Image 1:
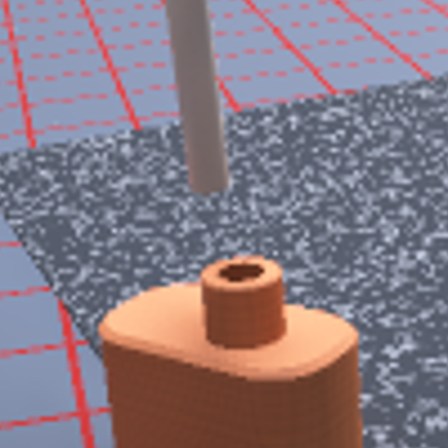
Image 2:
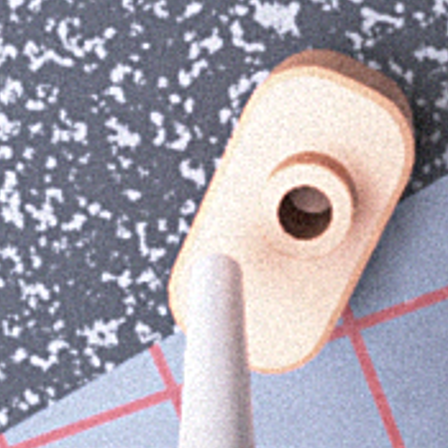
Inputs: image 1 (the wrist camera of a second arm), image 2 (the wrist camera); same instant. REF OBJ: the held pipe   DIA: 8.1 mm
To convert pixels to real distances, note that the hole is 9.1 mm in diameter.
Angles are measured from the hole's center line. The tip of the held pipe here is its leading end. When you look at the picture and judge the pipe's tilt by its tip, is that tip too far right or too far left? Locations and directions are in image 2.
The tip is too far left.
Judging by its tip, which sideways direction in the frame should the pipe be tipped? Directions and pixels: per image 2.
Right
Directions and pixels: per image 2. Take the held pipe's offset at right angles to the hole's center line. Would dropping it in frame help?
No
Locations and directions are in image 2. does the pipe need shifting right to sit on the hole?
yes
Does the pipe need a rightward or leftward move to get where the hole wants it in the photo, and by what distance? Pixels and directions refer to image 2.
Rightward, 12 mm
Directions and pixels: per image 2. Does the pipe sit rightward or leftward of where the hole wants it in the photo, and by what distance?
Leftward, 12 mm
